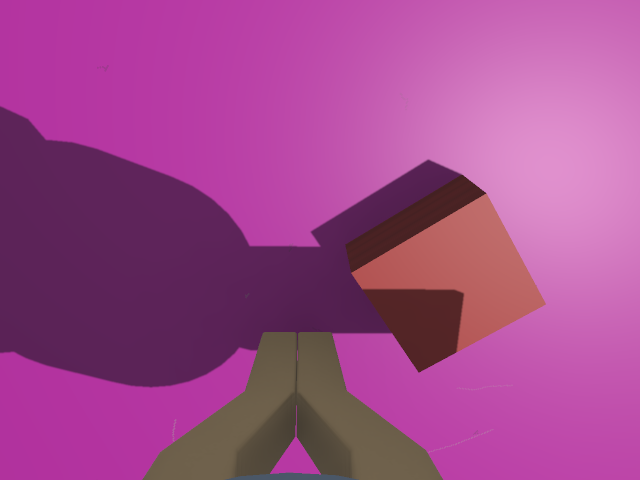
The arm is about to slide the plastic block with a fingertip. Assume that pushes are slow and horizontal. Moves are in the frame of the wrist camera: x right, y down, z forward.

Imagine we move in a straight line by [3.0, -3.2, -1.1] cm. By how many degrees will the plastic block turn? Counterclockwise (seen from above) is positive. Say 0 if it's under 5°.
-44

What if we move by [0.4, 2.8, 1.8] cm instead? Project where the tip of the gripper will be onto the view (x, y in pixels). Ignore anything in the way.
[312, 434]
